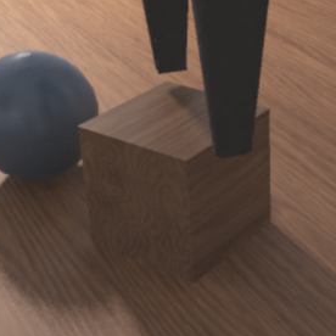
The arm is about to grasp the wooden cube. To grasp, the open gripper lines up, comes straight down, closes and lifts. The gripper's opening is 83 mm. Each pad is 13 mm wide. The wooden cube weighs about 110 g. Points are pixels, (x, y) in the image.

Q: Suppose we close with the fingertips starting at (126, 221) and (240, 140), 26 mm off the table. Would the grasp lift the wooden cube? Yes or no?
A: Yes
